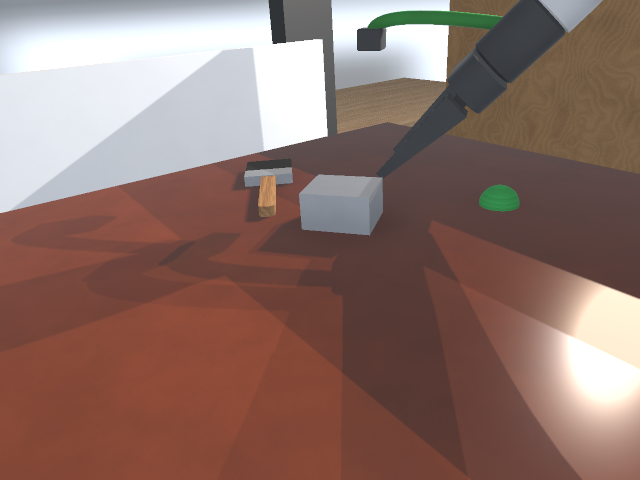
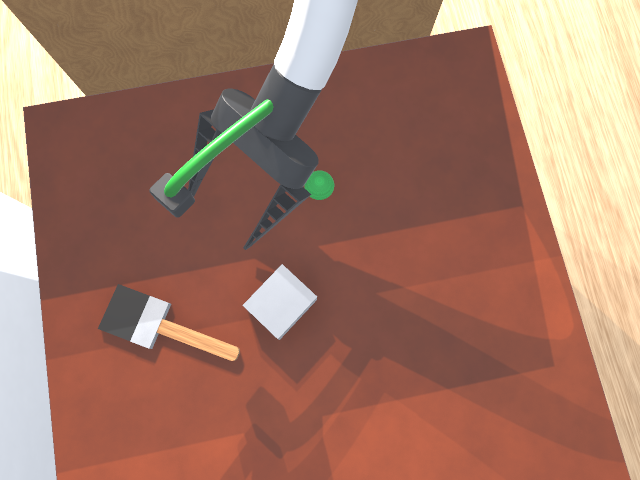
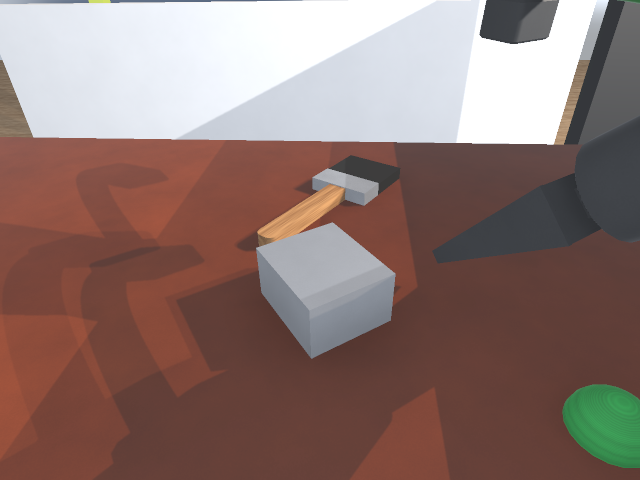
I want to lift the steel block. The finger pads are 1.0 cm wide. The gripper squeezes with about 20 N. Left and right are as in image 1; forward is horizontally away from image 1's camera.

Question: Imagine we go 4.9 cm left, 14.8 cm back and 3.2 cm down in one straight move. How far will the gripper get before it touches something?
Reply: About 4.5 cm
